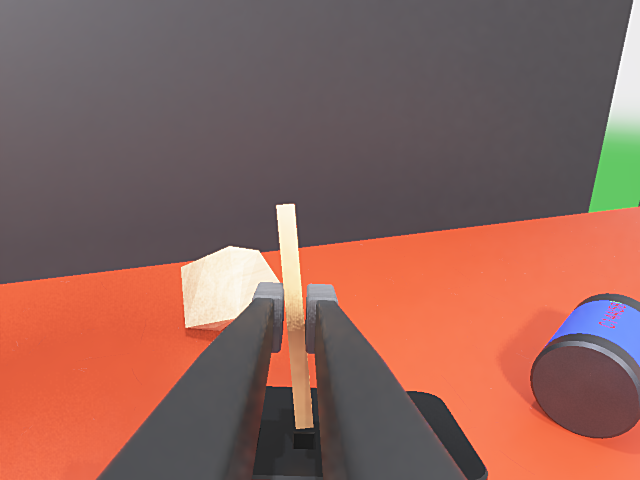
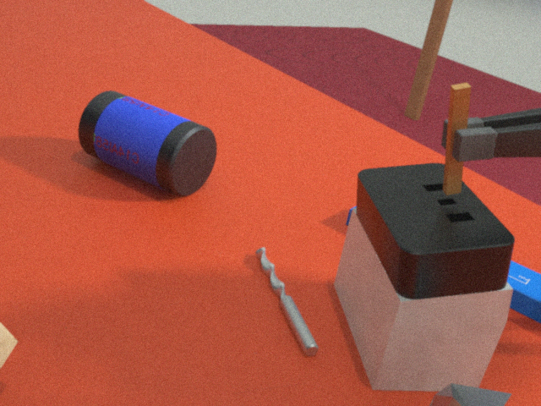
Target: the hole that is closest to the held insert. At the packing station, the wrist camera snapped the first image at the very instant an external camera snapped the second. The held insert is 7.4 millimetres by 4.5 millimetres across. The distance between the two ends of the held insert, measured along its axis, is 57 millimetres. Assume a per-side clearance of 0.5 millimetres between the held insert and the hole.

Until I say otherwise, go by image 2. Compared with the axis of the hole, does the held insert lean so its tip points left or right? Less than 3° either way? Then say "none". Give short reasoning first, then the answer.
Tip at x=451, y=191
50 mm back along its center line: x=459, y=100
If it were straight, that would be at x=464, y=93
The difference has a component of 3.6 px left
At about 2.34 px/mm, that's 3.6 / 2.34 = 1.5 mm
Its tail end leans asin(1.5 / 50) = 2° that way, so its tip points right
So: none
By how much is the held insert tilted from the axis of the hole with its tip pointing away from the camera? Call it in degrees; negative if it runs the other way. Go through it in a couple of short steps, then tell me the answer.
Tip at x=451, y=191
50 mm back along its center line: x=459, y=100
If it were straight, that would be at x=464, y=93
The difference has a component of 5.6 px towards the camera
At about 0.72 px/mm, that's 5.6 / 0.72 = 7.8 mm
Its tail end leans asin(7.8 / 50) = 9° that way, so its tip points away from the camera
So: 9
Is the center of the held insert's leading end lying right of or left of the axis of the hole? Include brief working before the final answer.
Tip at x=451, y=191, hole at x=447, y=201
Gap along the axis ≈ 5.6 mm
Pushed straight in, it lands at x=450, y=201
Its miss has a component of 3.1 px right
Scale that way ≈ 2.1 px/mm
Offset = 3.1 / 2.1 = 1.5 mm
So: Right
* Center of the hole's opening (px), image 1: x=304, y=440
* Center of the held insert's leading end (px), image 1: x=304, y=422
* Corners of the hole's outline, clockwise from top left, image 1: x=294, y=432, x=314, y=432, x=314, y=448, x=293, y=448
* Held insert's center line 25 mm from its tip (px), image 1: x=296, y=327
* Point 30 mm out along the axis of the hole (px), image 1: x=309, y=329
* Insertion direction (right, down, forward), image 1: [-0.04, 0.99, 0.10]
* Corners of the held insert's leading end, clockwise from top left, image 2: x=442, y=190, x=457, y=187, x=460, y=192, x=446, y=195
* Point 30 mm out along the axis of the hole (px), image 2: x=454, y=146
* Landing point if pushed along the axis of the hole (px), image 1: x=303, y=443
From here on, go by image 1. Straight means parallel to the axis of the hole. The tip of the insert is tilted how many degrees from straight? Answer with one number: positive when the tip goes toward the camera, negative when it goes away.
+5°
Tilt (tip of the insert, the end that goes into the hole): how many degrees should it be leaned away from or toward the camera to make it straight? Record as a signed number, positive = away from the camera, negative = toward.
5°
